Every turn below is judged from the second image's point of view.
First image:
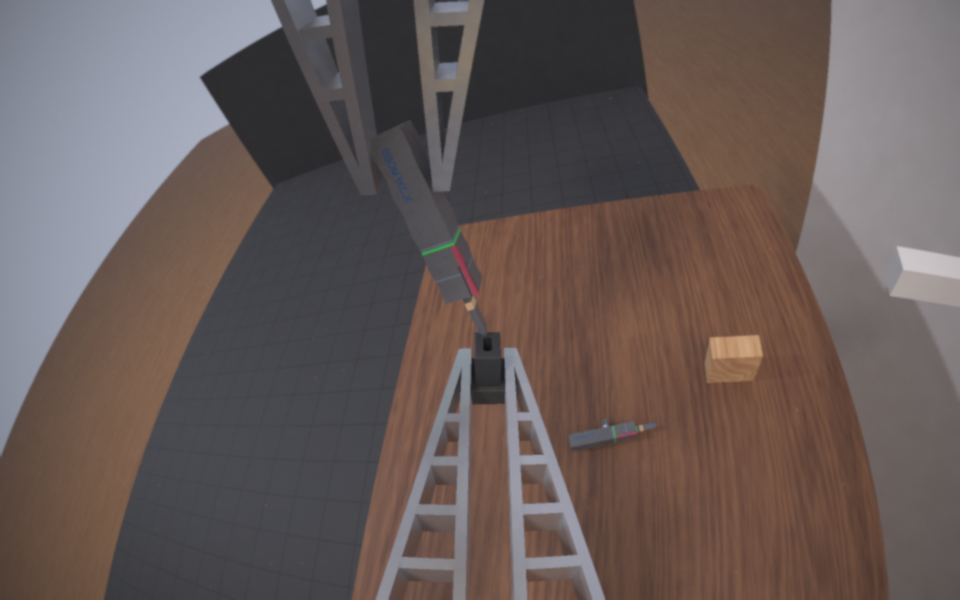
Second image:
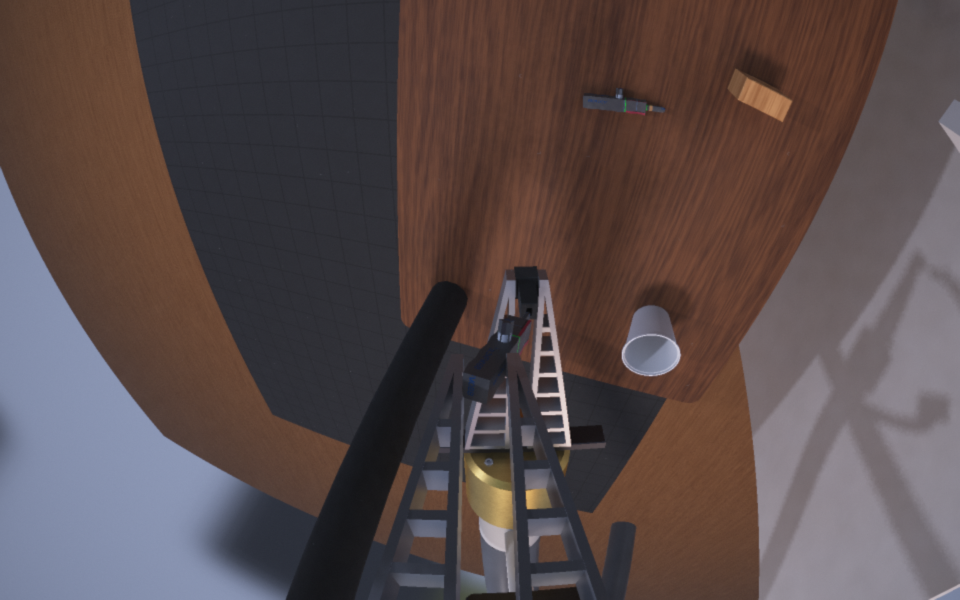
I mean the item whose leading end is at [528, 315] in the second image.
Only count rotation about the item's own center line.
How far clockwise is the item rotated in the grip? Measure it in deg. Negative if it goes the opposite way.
7
